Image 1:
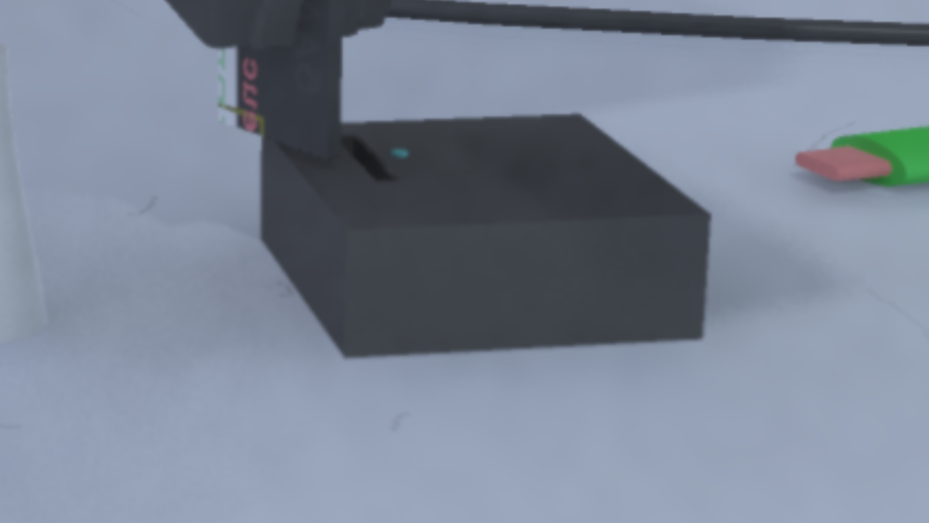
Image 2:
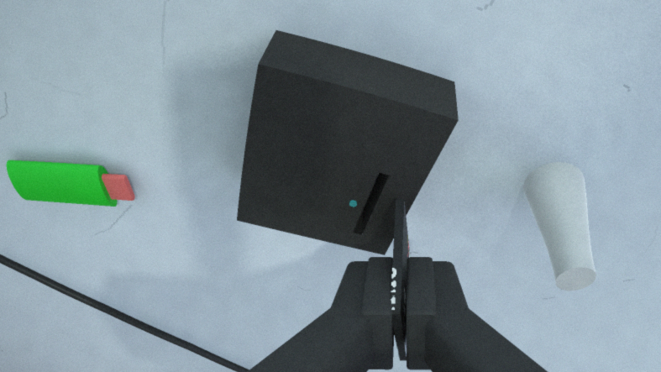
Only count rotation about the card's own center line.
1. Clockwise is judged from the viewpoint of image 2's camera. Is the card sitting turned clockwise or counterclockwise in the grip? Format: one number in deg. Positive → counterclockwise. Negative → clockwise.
+4

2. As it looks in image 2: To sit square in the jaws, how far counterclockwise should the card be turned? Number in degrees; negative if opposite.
-4

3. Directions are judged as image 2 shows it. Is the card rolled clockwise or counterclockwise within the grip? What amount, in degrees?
Counterclockwise, 4°

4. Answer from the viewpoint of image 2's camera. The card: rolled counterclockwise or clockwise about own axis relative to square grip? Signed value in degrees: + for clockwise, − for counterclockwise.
-4
